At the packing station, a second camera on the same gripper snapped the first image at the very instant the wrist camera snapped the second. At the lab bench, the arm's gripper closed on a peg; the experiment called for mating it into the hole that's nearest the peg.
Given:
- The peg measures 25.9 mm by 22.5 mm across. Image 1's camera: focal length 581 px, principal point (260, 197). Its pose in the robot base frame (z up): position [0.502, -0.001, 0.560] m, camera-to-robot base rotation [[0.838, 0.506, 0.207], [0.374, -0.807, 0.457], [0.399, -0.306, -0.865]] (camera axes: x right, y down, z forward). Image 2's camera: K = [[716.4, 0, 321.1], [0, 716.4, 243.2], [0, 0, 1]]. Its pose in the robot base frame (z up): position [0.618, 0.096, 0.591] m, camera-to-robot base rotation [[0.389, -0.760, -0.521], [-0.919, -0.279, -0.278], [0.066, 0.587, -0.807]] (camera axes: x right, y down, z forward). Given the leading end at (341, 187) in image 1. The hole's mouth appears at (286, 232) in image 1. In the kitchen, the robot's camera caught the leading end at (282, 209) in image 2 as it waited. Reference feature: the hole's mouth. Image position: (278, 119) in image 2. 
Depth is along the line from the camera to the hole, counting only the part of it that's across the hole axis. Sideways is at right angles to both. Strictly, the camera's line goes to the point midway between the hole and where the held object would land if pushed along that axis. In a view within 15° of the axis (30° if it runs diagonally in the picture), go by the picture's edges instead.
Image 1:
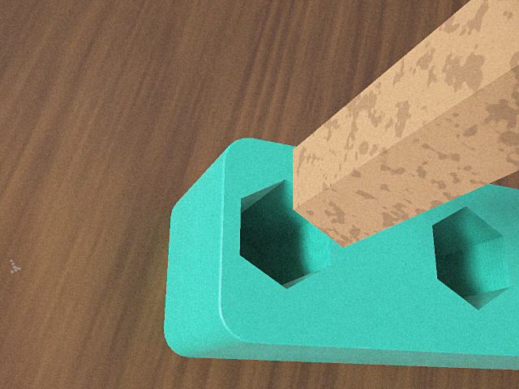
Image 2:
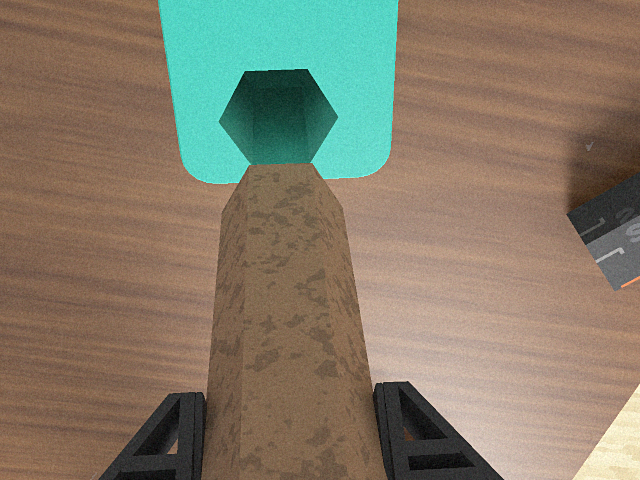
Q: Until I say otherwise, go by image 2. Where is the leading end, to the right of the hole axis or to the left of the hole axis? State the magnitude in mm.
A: 0.0 mm
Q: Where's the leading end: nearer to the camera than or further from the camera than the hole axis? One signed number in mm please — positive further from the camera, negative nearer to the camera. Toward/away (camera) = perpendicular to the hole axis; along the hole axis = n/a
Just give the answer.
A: 4.1
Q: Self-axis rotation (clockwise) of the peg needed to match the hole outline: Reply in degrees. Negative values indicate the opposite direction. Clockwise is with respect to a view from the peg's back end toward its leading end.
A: -0.6
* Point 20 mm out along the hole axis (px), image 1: (323, 210)
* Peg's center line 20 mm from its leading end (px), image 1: (399, 152)
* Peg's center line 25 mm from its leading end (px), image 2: (285, 283)
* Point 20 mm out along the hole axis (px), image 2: (280, 158)
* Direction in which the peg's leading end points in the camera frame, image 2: [-0.07, -0.59, 0.81]
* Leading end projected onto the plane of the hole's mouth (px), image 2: (279, 134)
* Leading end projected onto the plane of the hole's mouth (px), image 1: (272, 230)
